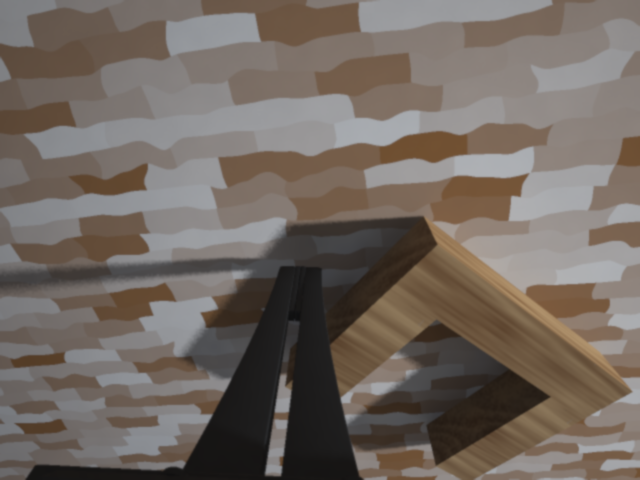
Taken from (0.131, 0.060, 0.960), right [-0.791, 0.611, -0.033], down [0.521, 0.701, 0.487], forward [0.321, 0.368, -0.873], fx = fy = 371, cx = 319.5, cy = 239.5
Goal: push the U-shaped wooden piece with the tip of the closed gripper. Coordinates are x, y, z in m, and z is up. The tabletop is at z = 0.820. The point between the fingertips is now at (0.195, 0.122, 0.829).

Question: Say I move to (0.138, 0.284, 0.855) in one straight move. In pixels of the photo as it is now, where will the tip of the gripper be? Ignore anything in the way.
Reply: (604, 470)

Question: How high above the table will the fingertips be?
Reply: 0.035 m

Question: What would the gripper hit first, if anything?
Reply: The U-shaped wooden piece

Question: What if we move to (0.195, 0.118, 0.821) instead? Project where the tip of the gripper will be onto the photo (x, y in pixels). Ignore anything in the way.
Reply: (296, 254)

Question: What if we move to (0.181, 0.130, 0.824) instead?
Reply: (337, 261)

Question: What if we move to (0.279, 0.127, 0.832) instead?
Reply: (173, 364)

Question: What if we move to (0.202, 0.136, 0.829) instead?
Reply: (308, 298)

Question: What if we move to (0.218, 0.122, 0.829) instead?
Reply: (260, 296)
